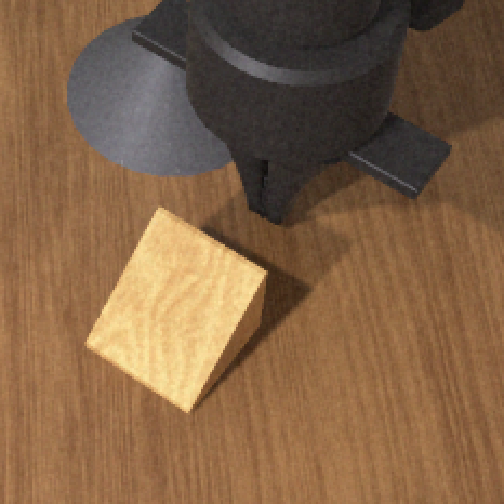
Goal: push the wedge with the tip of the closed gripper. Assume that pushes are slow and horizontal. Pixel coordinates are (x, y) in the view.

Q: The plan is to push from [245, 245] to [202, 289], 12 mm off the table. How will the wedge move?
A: It slides along with almost no turn.
